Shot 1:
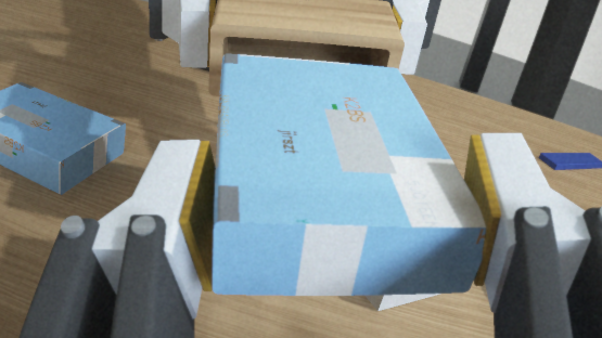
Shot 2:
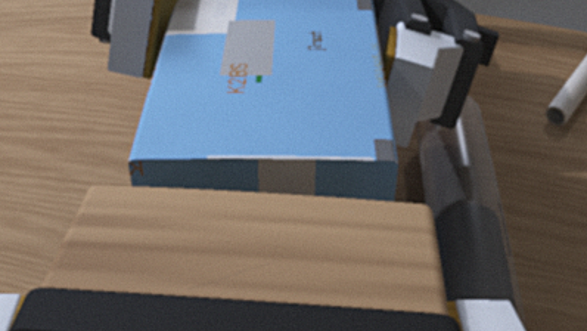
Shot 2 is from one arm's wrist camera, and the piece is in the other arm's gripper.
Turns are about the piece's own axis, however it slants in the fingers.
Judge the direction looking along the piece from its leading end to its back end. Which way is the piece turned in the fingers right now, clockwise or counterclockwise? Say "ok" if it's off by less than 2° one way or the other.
counterclockwise

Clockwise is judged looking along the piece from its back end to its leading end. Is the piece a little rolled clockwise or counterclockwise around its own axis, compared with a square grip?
clockwise

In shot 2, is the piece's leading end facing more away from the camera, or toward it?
toward

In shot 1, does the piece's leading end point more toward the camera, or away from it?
away

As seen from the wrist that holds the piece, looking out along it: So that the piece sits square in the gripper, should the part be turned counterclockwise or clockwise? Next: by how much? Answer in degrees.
11° counterclockwise
